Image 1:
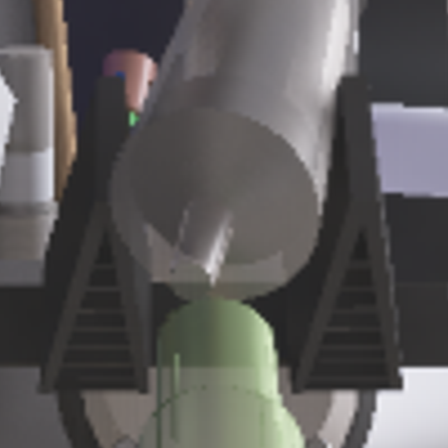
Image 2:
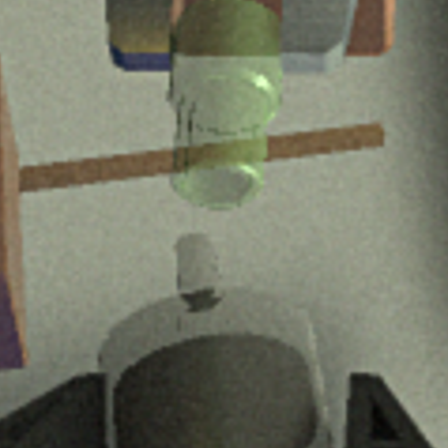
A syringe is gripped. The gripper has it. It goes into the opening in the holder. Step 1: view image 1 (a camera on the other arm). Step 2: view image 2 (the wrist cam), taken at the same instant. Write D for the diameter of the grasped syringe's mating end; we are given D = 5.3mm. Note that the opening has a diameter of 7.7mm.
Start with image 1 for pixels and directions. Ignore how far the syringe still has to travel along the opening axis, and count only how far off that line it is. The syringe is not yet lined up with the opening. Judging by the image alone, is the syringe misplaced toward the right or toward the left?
Toward the left
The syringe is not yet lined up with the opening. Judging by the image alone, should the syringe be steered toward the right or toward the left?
Toward the right
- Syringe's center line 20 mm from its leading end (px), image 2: (213, 402)
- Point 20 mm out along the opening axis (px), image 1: (208, 207)
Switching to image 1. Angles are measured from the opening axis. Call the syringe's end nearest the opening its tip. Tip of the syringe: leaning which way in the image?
Left
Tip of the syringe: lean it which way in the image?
Right
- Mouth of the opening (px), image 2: (216, 186)
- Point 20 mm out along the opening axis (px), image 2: (202, 346)
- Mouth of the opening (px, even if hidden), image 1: (215, 343)
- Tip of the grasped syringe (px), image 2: (194, 243)
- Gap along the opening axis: 6.9 mm
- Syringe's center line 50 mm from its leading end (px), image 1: (256, 59)
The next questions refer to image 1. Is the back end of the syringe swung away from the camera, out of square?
Yes
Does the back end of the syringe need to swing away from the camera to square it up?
No
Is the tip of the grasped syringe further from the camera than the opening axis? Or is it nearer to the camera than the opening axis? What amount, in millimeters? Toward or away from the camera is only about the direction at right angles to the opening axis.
Nearer, 1.2 mm
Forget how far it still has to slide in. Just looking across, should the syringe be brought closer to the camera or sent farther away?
farther away
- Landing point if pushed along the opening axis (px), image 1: (192, 333)
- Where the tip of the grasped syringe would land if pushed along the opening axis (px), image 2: (199, 191)
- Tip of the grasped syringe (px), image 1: (190, 282)
